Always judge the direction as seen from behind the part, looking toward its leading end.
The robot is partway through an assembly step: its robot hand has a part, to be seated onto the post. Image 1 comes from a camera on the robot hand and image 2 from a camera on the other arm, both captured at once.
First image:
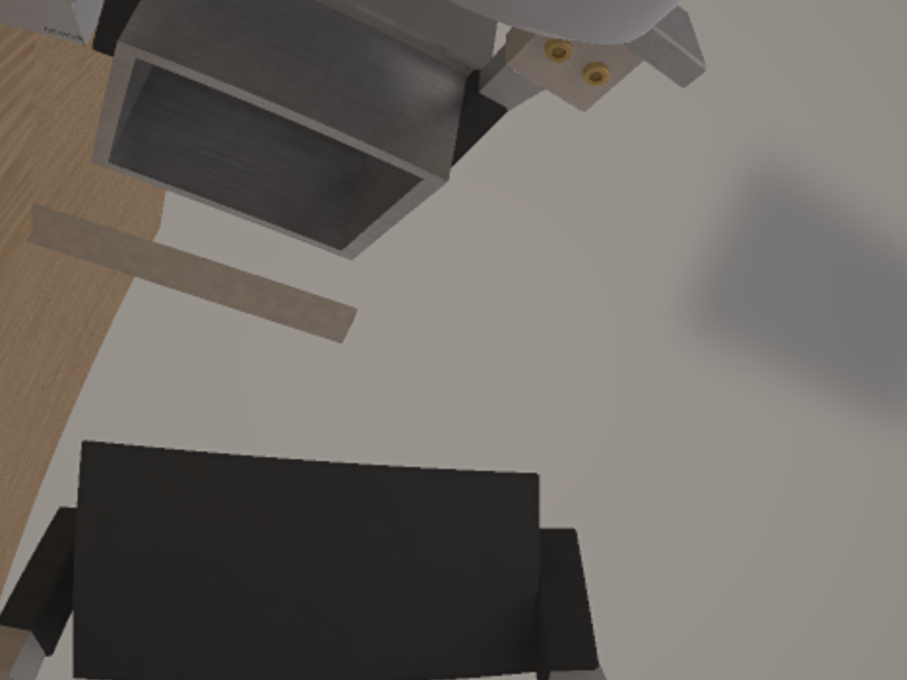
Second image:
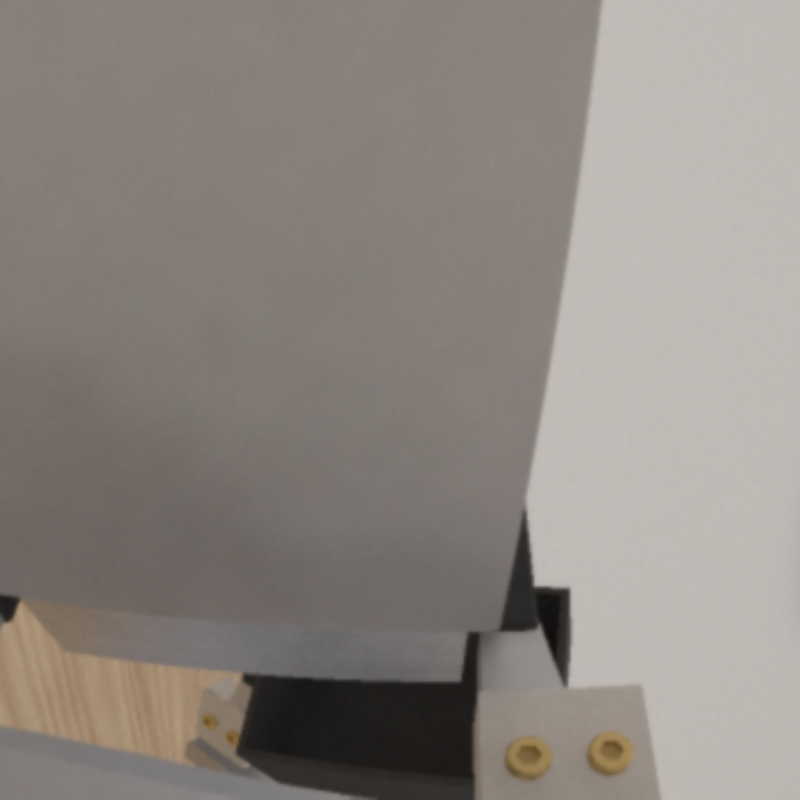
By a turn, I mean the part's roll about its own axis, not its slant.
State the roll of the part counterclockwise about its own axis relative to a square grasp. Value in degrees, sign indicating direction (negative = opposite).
-24
